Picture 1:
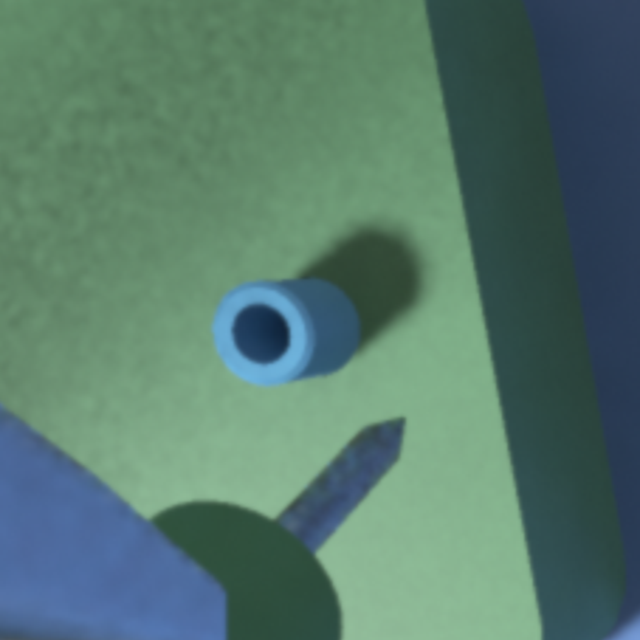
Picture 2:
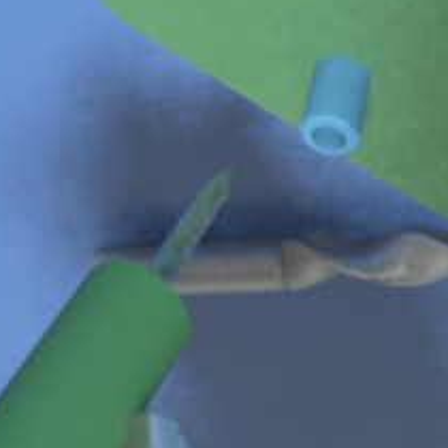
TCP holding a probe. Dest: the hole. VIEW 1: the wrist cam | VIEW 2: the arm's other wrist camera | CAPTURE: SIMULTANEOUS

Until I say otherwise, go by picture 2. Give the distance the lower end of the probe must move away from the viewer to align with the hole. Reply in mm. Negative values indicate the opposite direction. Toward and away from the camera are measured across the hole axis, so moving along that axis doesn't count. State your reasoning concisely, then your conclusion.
Picture 2: tip at (231, 168), hole at (328, 138)
Picture 1: tip at (402, 419), hole at (261, 333)
Let g be the gap along the axis, d the offset away from picture 2's camera, and s the offset to the right in picture 2
s ≈ -9.4 mm
In picture 2 it looks 5.9 mm out along the axis: 0.78 g + 0.62 d + 0.02 s = 5.9
In picture 1 it looks -7.2 mm out along the axis: 0.36 g - 0.84 d + 0.4 s = -7.2
Solving: g = 3.4 mm, d = 5.5 mm
=> -5.5
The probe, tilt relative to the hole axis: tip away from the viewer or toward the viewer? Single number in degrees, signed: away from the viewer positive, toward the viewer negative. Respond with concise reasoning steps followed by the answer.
If it were straight, the probe would be seen about 54° from end-on
It's seen about 42° from end-on
Its tail end leans 54 - 42 = 12° toward the viewer, so its tip points away from the viewer
=> 12
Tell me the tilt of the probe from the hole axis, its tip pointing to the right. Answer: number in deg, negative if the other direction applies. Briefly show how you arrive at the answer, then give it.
Tip at (231, 168)
30 mm back along its center line: (110, 346)
If it were straight, that would be at (162, 415)
The difference has a component of 64.9 px to the left
At about 10.65 px/mm, that's 64.9 / 10.65 = 6.1 mm
Its tail end leans asin(6.1 / 30) = 12° that way, so its tip points to the right
=> 12
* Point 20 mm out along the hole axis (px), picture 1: (117, 351)
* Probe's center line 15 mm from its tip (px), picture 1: (307, 523)
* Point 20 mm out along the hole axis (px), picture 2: (294, 294)
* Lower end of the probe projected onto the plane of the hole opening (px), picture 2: (237, 144)
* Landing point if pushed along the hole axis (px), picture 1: (419, 414)
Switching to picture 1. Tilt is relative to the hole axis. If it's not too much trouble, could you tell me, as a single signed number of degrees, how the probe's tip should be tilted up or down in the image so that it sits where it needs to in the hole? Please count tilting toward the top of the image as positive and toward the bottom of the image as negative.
-16°
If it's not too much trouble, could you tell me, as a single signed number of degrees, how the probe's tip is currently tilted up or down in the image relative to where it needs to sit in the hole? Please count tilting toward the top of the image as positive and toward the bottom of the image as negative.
+16°
